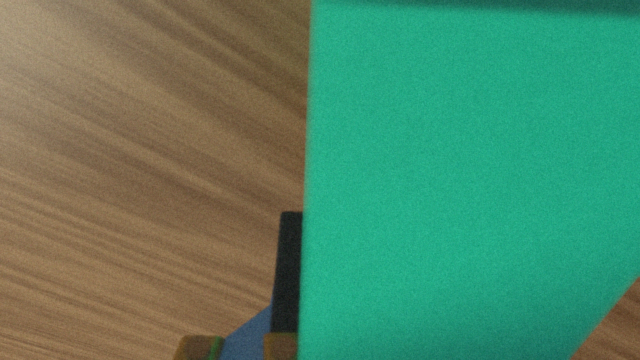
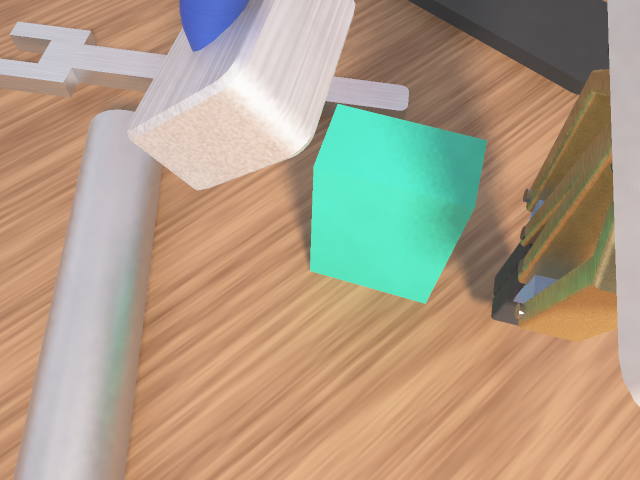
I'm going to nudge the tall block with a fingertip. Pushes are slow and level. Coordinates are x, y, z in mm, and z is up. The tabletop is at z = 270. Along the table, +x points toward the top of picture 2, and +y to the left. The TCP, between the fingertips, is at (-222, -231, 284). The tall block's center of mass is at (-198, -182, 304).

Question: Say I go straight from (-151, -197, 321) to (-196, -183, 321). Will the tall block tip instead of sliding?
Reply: Yes
